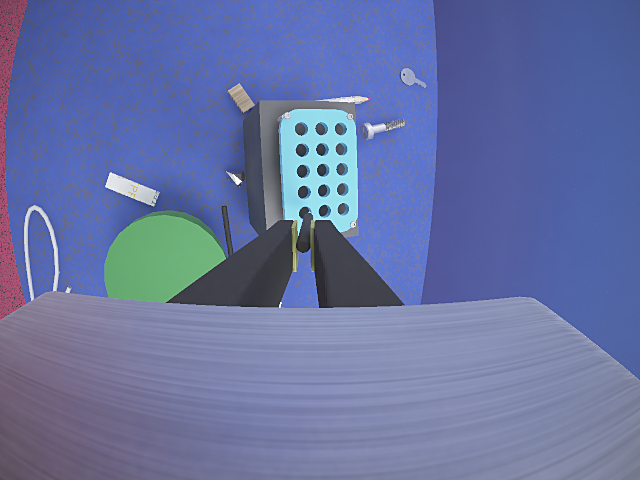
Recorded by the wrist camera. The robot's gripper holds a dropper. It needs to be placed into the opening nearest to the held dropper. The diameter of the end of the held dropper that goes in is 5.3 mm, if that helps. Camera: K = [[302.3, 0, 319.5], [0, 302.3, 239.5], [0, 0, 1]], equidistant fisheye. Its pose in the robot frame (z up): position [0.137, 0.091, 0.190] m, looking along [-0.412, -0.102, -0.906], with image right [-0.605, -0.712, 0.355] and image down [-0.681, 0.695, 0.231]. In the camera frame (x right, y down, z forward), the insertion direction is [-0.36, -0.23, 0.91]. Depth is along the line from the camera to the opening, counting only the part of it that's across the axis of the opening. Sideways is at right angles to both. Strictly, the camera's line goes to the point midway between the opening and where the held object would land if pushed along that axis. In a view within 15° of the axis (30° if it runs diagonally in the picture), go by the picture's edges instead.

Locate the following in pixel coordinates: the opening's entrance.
[305, 213]
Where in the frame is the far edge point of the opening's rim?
[311, 215]
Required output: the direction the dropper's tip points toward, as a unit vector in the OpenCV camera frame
[0.00, -0.25, 0.97]
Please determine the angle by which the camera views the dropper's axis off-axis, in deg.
9
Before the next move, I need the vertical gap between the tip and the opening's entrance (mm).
7
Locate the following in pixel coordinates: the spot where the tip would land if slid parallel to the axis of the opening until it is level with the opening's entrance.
[306, 210]
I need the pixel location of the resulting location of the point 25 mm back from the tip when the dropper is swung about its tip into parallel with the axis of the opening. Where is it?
[321, 217]
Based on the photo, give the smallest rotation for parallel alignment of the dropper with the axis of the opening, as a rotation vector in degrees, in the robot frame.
[16, -13, 0]
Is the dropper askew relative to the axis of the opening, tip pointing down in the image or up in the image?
Up
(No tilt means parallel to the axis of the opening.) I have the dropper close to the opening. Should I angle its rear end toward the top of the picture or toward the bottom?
Top
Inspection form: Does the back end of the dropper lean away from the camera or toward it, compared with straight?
The back end leans 18° toward the camera.
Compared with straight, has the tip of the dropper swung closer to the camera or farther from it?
farther
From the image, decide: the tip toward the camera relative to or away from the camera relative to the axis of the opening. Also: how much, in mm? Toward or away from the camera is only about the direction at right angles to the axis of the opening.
0 mm
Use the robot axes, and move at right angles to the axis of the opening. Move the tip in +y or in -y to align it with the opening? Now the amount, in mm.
2 mm +y
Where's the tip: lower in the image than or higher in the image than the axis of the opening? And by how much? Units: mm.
2 mm higher
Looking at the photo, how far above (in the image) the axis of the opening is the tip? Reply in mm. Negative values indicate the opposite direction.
2
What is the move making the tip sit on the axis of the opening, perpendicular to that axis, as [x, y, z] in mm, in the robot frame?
[-0.7, 2.0, 0.0]
